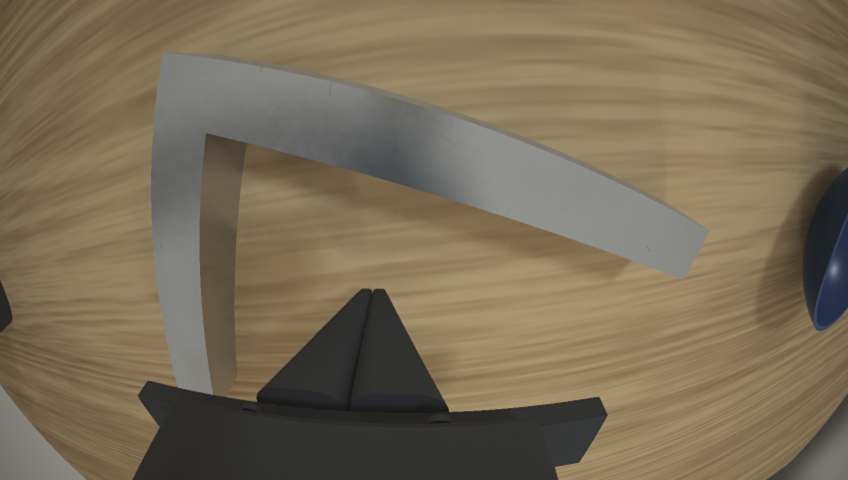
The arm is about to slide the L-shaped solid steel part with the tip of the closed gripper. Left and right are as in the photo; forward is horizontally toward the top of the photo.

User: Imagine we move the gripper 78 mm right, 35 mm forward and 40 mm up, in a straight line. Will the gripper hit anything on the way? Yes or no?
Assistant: No

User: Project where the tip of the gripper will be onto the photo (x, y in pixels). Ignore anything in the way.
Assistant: (726, 268)

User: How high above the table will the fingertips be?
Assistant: 50 mm
